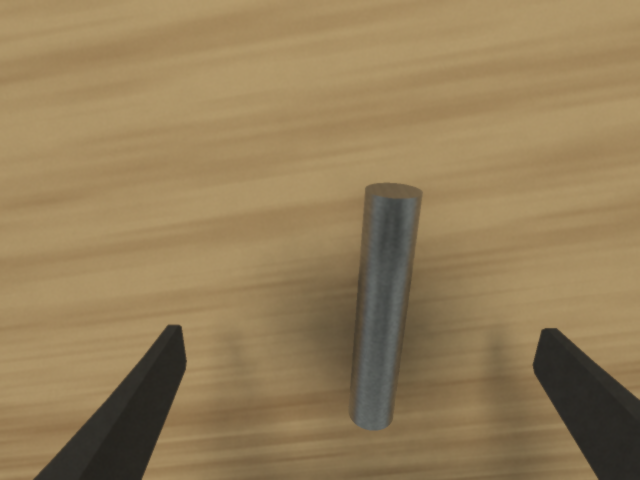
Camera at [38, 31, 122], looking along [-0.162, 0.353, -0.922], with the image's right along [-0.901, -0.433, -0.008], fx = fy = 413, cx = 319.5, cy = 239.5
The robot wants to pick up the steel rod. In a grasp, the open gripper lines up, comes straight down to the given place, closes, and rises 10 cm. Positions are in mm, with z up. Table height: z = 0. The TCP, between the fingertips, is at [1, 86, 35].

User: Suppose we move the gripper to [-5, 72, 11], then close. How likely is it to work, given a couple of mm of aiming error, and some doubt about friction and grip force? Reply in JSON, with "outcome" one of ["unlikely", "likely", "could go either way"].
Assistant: {"outcome": "could go either way"}

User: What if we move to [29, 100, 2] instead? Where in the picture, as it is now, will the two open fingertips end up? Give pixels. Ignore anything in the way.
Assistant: [122, 283] and [394, 286]
